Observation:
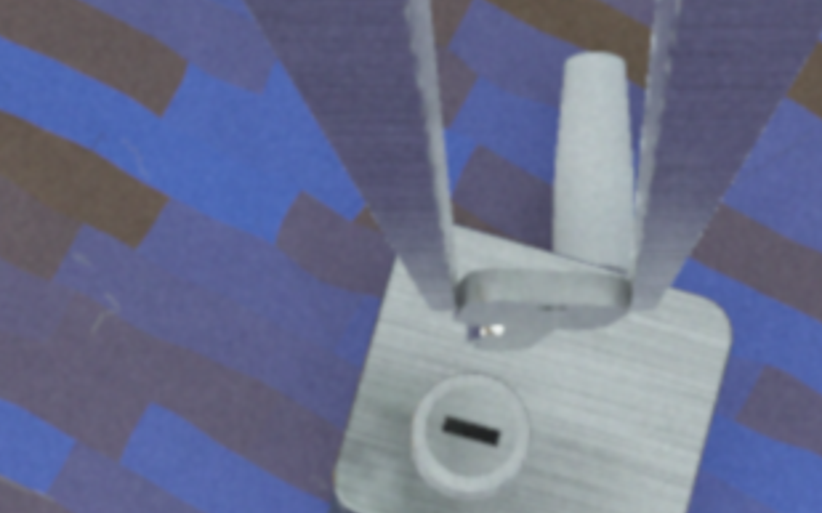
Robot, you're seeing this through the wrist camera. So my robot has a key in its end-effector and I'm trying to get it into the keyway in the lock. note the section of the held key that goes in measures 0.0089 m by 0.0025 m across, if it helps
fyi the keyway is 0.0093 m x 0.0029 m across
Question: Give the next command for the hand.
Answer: Swing the key's tail end 6.6° left and 5.2° up in the image, pivoting on its bottom. Roll it 15.1° clockwise, as seen from its tail end. Shift the key 1.0 mm left and 4.3 mm down in the image. Then slide it straight in.
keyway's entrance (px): (471, 431)
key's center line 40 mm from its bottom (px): (552, 290)
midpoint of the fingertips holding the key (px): (542, 294)
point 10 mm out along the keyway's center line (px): (474, 419)
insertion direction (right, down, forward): [-0.08, 0.08, 0.99]
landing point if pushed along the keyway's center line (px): (477, 404)
